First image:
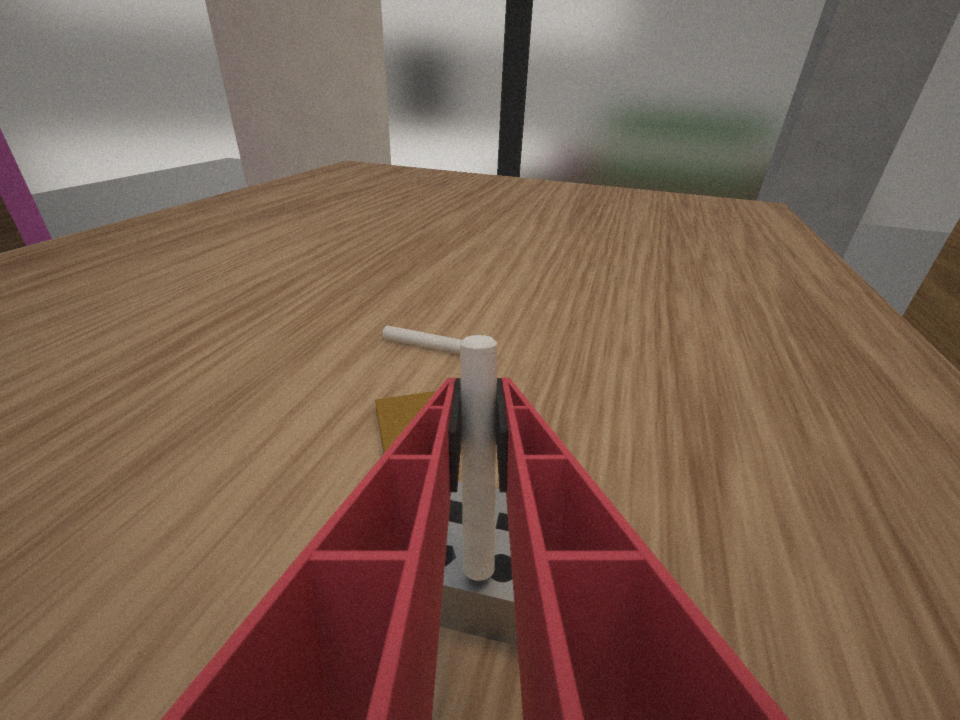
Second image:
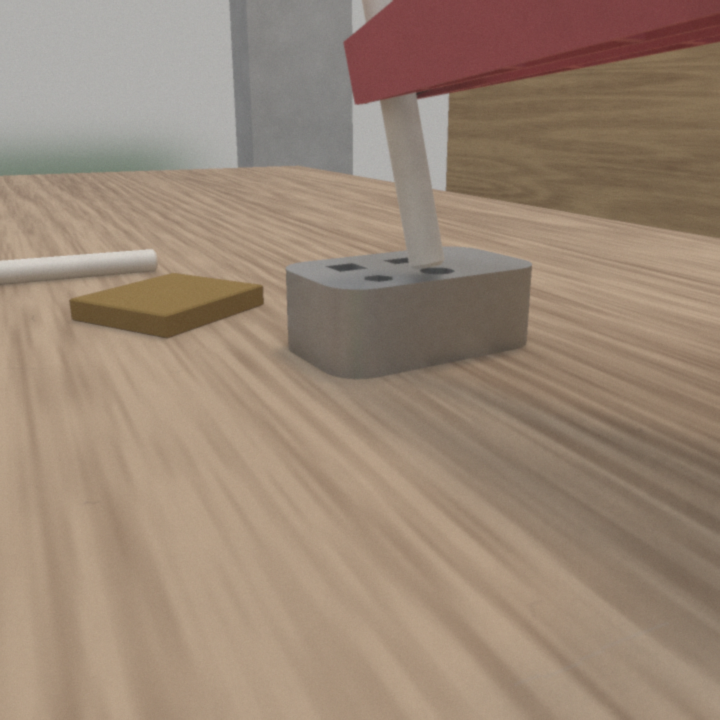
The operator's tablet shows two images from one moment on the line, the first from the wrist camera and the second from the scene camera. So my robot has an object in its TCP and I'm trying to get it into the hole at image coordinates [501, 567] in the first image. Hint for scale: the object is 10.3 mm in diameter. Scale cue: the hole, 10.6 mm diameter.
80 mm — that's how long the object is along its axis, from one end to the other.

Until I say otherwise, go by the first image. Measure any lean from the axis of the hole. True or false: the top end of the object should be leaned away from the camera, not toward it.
False

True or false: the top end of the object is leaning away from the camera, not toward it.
True

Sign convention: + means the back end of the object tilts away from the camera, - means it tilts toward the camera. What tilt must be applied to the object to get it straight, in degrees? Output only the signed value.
-13

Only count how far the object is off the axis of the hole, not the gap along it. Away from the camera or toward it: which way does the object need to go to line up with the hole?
away

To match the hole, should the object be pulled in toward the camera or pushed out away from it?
Pushed out

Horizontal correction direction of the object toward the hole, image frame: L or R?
R

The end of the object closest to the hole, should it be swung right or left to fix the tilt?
It should be swung left.

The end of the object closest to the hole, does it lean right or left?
It leans right.

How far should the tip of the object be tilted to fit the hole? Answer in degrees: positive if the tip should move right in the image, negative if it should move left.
-3°
